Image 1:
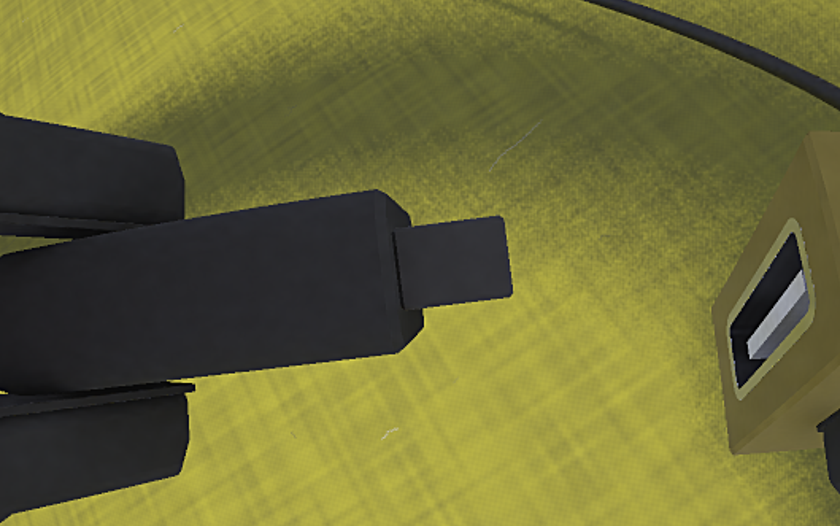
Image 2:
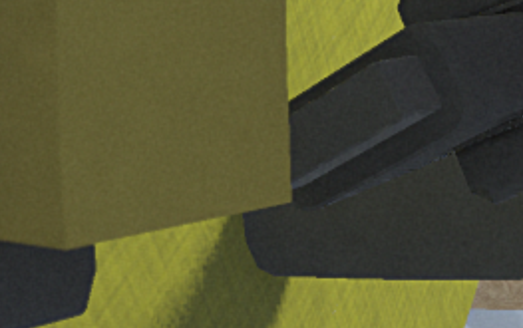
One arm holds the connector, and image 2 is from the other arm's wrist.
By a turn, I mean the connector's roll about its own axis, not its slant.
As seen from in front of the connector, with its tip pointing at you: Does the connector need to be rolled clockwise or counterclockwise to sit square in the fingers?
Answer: Clockwise
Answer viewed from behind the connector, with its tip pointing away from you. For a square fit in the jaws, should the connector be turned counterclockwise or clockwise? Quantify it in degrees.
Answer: Counterclockwise, 2°
